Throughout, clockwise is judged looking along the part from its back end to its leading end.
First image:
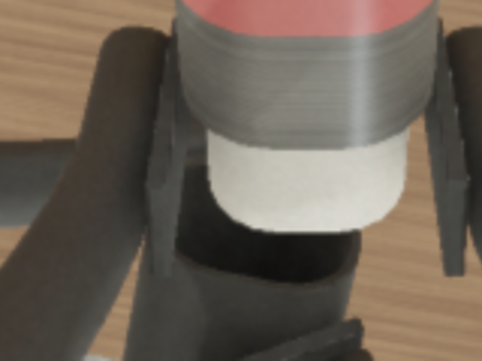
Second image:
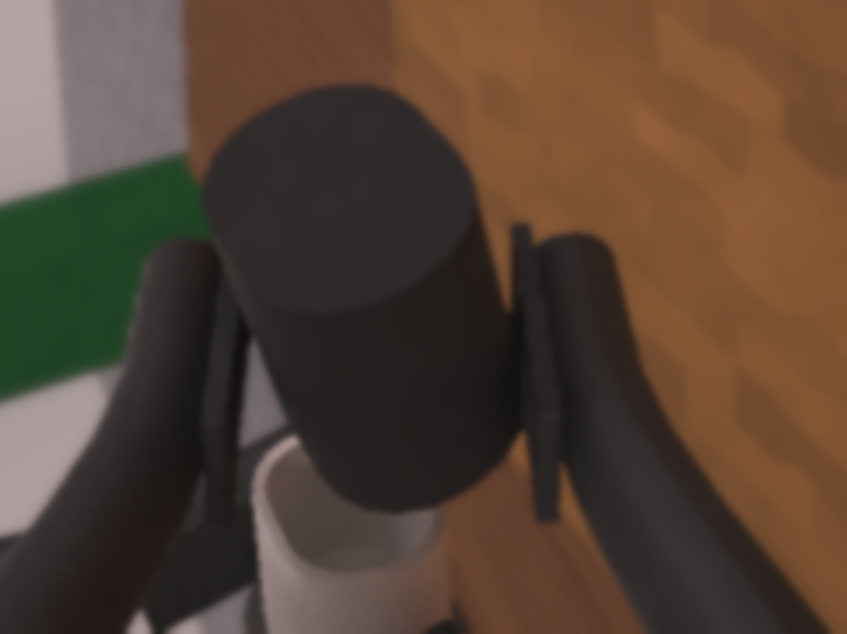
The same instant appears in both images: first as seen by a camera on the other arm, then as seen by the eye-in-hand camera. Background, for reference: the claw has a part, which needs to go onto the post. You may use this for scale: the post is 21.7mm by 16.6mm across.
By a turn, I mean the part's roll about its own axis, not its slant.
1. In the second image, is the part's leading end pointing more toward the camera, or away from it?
away
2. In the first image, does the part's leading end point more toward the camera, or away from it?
toward
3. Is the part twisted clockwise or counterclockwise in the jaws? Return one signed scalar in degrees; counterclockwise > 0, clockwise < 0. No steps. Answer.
+29
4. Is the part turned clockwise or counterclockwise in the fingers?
counterclockwise
